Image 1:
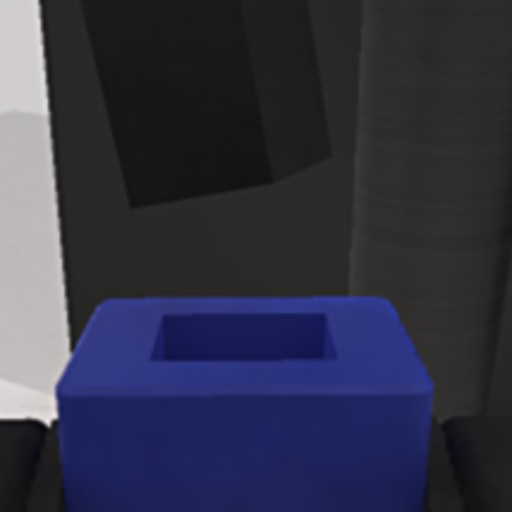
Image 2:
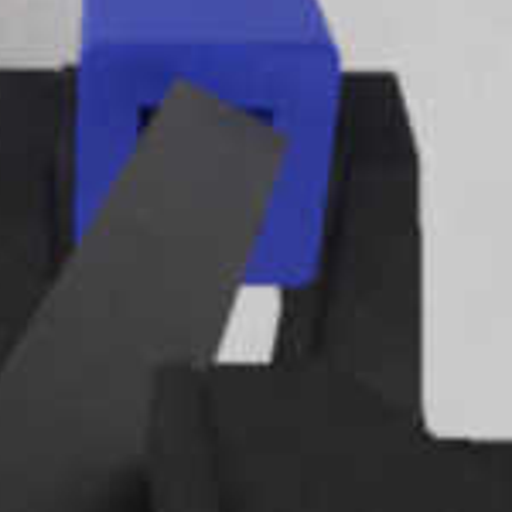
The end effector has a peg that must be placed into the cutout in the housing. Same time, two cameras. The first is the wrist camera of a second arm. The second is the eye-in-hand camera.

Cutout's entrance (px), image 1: (243,335)
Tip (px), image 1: (233,182)
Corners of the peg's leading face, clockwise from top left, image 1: (130,209), (200,181), (332,156), (273,183)
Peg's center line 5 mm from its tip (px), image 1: (215,91)
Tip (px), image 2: (203,162)
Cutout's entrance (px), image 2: (202,172)
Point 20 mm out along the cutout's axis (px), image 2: (216,280)
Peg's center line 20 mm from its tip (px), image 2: (156,263)
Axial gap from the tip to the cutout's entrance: 8 mm
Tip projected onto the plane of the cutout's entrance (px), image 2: (198,123)
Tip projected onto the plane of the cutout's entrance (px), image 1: (234,319)
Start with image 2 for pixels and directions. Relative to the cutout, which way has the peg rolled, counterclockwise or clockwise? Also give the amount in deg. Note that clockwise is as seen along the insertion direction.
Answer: Clockwise, 24°
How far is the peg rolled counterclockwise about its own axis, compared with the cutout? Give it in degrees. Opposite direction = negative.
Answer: -24
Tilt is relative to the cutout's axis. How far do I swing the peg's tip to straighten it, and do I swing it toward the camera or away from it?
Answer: 5°, toward the camera
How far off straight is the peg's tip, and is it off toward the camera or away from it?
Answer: 5°, away from the camera
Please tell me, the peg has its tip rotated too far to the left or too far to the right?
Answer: Too far to the right.
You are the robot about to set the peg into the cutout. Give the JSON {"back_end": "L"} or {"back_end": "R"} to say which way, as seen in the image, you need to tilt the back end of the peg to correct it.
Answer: {"back_end": "R"}
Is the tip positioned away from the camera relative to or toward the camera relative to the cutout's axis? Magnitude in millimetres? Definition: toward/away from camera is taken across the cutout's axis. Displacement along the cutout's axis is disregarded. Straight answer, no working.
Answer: Toward, 4 mm
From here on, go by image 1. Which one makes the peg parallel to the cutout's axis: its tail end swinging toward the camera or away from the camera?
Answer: Toward
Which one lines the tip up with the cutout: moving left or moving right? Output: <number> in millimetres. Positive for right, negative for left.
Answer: +1
